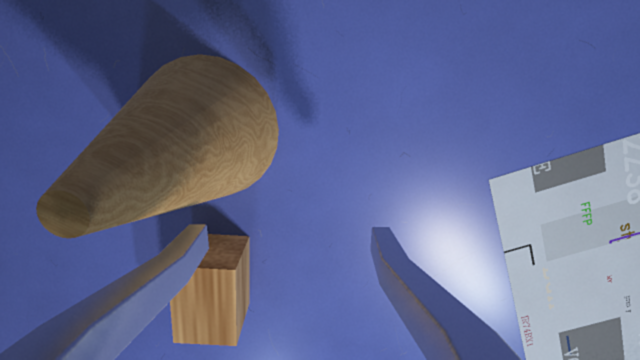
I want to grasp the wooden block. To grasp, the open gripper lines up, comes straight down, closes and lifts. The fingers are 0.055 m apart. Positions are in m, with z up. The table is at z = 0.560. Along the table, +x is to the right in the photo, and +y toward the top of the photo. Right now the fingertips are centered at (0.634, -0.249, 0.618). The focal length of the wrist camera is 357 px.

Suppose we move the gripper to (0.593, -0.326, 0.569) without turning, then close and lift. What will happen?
The fingers miss it, and close on air.
